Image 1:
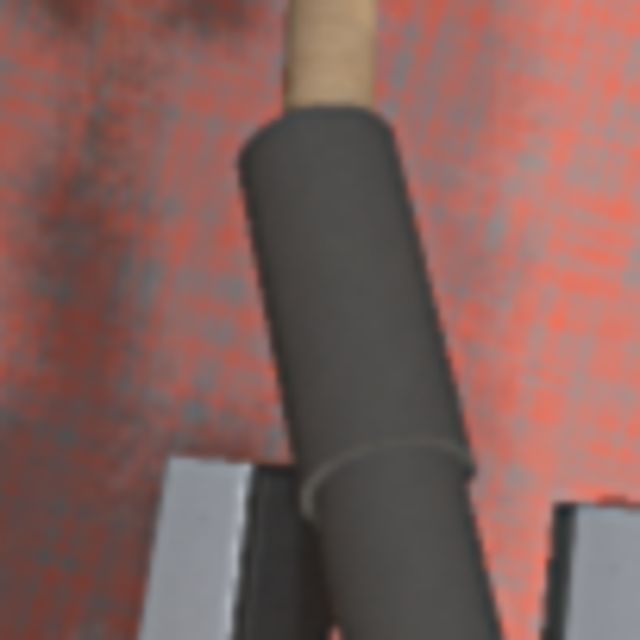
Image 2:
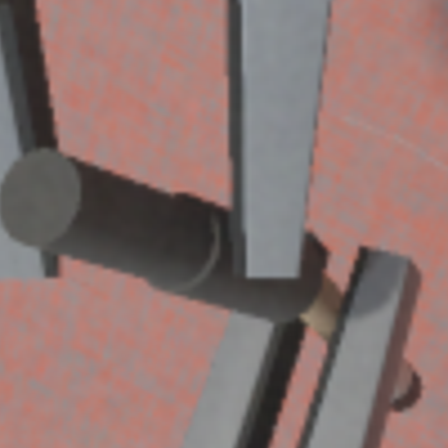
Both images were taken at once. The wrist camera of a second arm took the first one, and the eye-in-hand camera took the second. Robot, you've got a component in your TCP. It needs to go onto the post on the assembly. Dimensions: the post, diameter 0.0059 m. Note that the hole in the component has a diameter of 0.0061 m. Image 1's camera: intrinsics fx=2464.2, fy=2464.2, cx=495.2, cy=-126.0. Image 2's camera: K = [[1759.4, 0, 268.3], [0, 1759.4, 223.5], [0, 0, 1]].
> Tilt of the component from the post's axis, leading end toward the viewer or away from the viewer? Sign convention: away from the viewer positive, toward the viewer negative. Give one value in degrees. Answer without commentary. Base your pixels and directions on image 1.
9

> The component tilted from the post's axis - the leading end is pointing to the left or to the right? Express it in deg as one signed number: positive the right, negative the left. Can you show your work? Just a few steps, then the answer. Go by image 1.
Leading end at [316, 150]
30 mm back along its center line: [411, 592]
If it were straight, that would be at [293, 633]
The difference has a component of 114.7 px to the right
At about 18.3 px/mm, that's 114.7 / 18.3 = 6.3 mm
Its tail end leans asin(6.3 / 30) = 12° that way, so its leading end points to the left
=> -12
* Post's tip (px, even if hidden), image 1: [327, 120]
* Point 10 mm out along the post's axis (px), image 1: [321, 264]
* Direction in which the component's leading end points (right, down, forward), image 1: [-0.22, -0.72, 0.65]
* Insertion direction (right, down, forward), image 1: [0.00, -0.83, 0.56]
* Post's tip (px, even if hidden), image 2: [289, 269]
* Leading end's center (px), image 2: [283, 277]
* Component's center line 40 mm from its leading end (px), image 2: [83, 212]
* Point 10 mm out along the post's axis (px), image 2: [269, 248]
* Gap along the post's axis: 3.0 mm
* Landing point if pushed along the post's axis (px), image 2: [289, 284]
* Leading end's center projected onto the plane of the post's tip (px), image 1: [318, 108]

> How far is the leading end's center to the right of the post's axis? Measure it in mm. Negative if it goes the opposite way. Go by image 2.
0.0
